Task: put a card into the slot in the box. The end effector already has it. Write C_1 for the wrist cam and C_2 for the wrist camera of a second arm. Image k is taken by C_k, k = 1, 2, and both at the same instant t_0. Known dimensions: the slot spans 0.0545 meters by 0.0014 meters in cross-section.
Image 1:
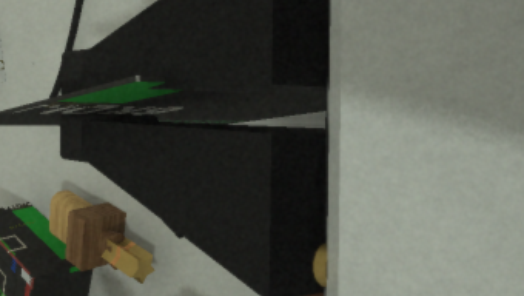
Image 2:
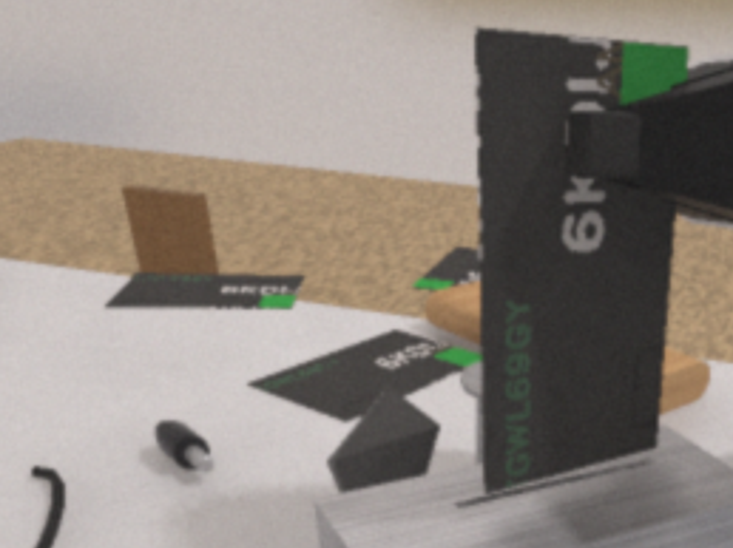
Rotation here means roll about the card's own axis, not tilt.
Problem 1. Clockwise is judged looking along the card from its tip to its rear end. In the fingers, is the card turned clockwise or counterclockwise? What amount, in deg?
Clockwise, 9.4°

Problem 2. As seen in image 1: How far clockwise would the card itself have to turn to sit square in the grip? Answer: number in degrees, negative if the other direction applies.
9.4
